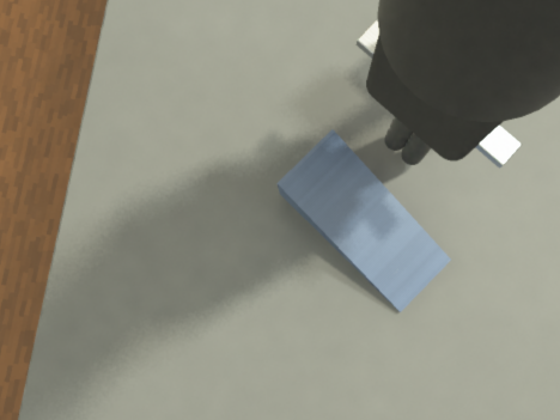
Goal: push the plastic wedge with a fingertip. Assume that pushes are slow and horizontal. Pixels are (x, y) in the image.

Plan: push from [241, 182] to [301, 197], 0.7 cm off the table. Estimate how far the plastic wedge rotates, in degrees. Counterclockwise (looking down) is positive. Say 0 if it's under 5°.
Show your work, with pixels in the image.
In the image, it goes mostly right.
The center of mass is at [349, 207].
The push's line passes through the center of mass.
Pushing right, through the center of mass, slides it with almost no turn.
Answer: 0
